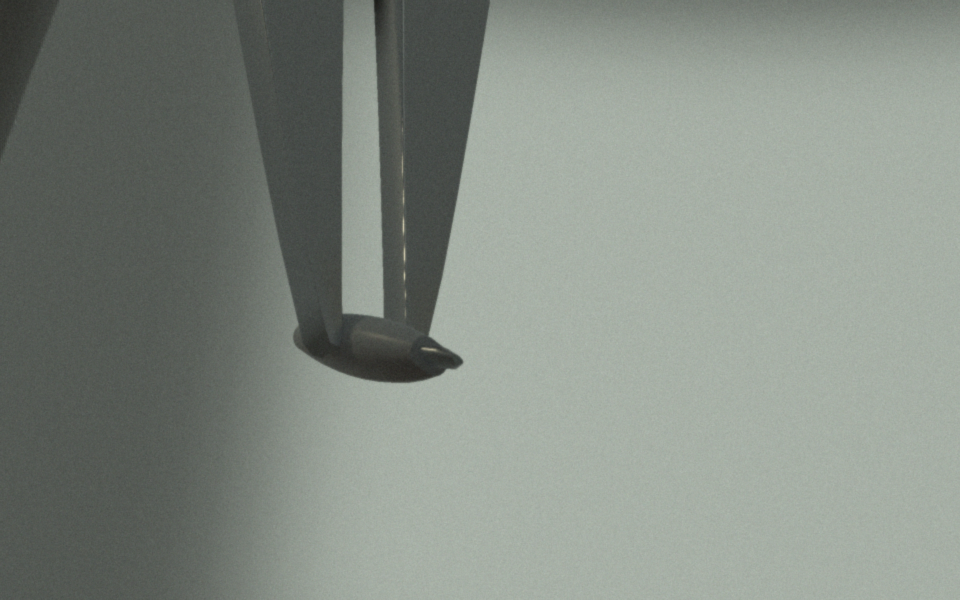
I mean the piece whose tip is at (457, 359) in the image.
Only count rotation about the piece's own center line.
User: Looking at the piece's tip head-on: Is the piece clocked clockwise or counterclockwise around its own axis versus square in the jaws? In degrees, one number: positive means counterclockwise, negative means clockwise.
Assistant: -17
